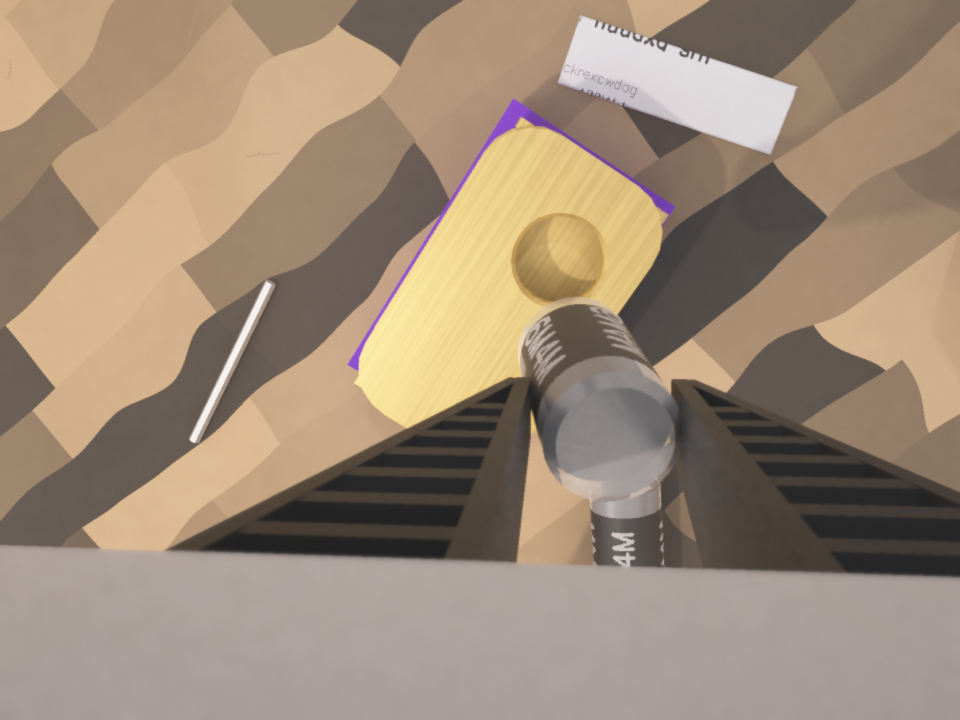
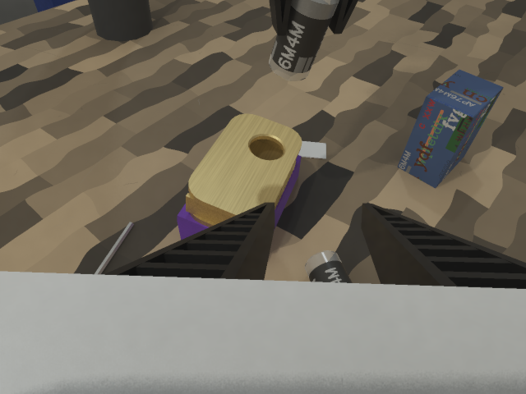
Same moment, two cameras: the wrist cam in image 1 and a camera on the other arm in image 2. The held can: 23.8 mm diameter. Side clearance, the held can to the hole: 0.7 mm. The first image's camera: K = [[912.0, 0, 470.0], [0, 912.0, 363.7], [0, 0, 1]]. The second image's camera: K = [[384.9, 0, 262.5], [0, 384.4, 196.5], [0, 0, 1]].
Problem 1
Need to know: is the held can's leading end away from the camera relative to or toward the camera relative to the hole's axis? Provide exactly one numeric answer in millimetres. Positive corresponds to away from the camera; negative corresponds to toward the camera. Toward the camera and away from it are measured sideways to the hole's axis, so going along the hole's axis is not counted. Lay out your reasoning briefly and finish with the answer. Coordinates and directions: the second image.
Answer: Leading end at (287, 70), hole at (267, 146)
Gap along the axis ≈ 67.1 mm
Pushed straight in, it lands at (268, 153)
Its miss has a component of 6.5 px toward the camera
Scale that way ≈ 0.96 px/mm
Offset = 6.5 / 0.96 = 6.8 mm
So: -6.8
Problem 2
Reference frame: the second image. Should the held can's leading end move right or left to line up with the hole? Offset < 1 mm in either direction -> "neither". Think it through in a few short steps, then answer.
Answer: Leading end at (287, 70), hole at (267, 146)
Gap along the axis ≈ 67.1 mm
Pushed straight in, it lands at (268, 153)
Its miss has a component of 2.5 px right
Scale that way ≈ 1.41 px/mm
Offset = 2.5 / 1.41 = 1.8 mm
So: Left
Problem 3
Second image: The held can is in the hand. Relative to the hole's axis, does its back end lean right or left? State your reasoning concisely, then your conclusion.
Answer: Leading end at (287, 70)
30 mm back along its center line: (305, 21)
If it were straight, that would be at (300, 18)
The difference has a component of 5.9 px right
At about 1.95 px/mm, that's 5.9 / 1.95 = 3.0 mm
Its back end leans asin(3.0 / 30) = 6° that way, so its leading end points left
So: Right
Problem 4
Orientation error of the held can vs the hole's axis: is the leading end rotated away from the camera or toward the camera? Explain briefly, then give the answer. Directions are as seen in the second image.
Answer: Leading end at (287, 70)
30 mm back along its center line: (305, 21)
If it were straight, that would be at (300, 18)
The difference has a component of 0.9 px toward the camera
At about 0.89 px/mm, that's 0.9 / 0.89 = 1.0 mm
Its back end leans asin(1.0 / 30) = 2° that way, so its leading end points away from the camera
So: Away
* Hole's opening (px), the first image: (559, 261)
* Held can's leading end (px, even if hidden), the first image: (572, 348)
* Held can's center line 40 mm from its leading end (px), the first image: (606, 424)
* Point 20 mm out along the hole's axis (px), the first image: (564, 274)
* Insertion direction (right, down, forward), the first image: [0.04, -0.28, 0.96]
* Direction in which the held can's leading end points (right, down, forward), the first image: [-0.04, -0.34, 0.94]
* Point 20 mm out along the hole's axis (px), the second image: (272, 125)
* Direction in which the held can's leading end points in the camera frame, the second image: [-0.25, 0.58, 0.78]
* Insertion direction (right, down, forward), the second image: [-0.16, 0.63, 0.76]
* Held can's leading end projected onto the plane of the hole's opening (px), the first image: (556, 285)
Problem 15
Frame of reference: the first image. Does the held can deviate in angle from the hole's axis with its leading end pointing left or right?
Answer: Left
